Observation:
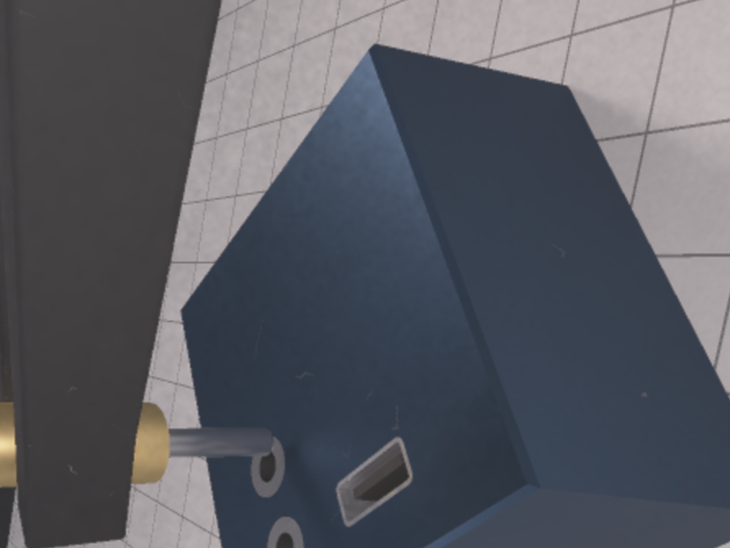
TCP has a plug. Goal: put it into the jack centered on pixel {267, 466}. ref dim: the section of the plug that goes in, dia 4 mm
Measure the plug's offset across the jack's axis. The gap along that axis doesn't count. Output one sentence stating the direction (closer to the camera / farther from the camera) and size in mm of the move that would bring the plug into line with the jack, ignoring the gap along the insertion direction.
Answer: Move it 3 mm farther from the camera.
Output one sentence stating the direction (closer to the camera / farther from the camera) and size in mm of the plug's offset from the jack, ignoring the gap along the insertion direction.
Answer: The plug is 3 mm closer to the camera.
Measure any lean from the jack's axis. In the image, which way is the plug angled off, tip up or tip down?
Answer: Tip up
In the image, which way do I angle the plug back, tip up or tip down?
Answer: Tip down
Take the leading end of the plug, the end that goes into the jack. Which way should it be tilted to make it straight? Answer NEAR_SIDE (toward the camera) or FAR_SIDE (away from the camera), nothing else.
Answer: NEAR_SIDE
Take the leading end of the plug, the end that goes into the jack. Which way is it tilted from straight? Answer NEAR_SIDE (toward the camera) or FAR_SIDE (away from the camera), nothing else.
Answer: FAR_SIDE
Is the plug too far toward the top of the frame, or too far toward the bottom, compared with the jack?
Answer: Too far toward the top
